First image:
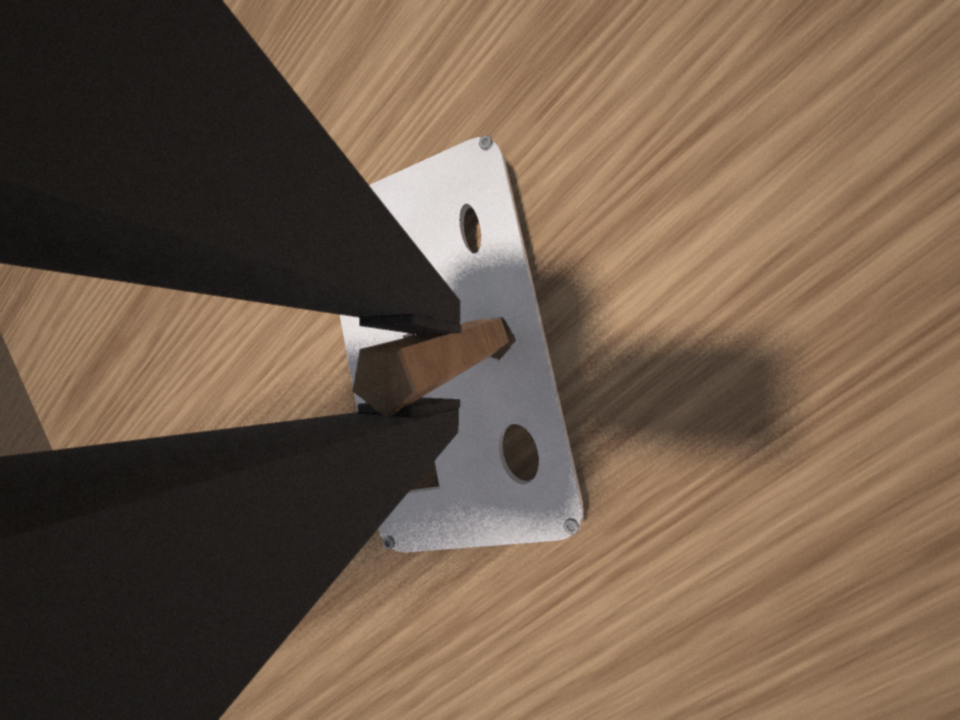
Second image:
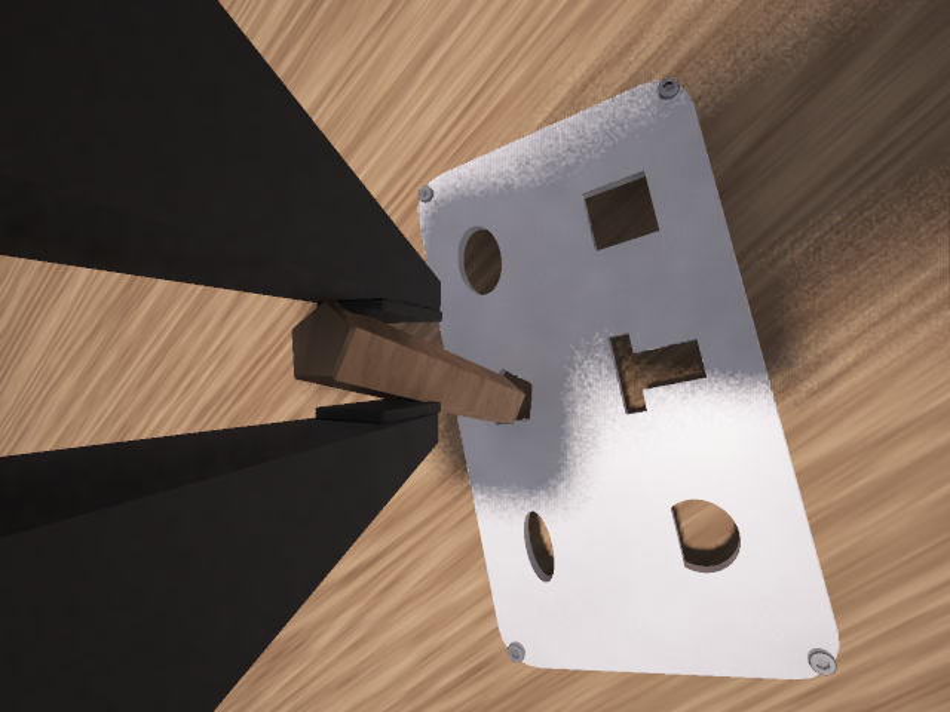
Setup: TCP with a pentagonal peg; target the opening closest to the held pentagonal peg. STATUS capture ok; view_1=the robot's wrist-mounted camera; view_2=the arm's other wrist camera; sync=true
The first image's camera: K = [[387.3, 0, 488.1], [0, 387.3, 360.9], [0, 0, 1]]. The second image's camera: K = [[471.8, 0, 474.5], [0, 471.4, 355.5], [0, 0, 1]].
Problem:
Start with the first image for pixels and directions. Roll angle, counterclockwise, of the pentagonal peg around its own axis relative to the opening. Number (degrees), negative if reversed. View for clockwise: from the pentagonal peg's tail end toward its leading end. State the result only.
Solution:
-13
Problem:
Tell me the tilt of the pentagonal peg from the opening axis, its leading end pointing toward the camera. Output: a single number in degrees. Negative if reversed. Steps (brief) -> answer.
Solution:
Leading end at (490, 335)
50 mm back along its center line: (442, 355)
If it were straight, that would be at (434, 322)
The difference has a component of 13.7 px toward the camera
At about 3.03 px/mm, that's 13.7 / 3.03 = 4.5 mm
Its tail end leans asin(4.5 / 50) = 5° that way, so its leading end points away from the camera
Final answer: -5
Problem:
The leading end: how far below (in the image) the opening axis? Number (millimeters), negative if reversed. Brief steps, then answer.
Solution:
Leading end at (490, 335), opening at (493, 338)
Gap along the axis ≈ 4.8 mm
Pushed straight in, it lands at (493, 336)
Its miss has a component of 1.9 px up in the image
Scale that way ≈ 2.33 px/mm
Offset = 1.9 / 2.33 = 0.8 mm
Final answer: -0.8
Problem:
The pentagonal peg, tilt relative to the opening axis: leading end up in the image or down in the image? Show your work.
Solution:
Leading end at (490, 335)
50 mm back along its center line: (442, 355)
If it were straight, that would be at (434, 322)
The difference has a component of 30.3 px down in the image
At about 3.37 px/mm, that's 30.3 / 3.37 = 9.0 mm
Its tail end leans asin(9.0 / 50) = 10° that way, so its leading end points up in the image
Final answer: Up
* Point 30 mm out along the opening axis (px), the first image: (466, 332)
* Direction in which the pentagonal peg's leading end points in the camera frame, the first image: [0.29, -0.18, 0.94]
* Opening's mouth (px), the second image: (508, 398)
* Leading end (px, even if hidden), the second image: (502, 401)
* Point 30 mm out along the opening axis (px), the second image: (470, 404)
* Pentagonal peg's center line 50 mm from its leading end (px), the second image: (419, 374)
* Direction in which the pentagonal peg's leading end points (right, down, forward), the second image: [0.45, 0.22, 0.86]
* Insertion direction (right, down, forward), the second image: [0.42, 0.02, 0.91]
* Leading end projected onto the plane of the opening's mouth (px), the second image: (507, 400)
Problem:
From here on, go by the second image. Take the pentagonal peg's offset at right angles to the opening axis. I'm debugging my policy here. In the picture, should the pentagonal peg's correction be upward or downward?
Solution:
Upward
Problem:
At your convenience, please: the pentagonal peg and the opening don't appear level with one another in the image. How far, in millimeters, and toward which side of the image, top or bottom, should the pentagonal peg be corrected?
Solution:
Toward the top, 0.8 mm
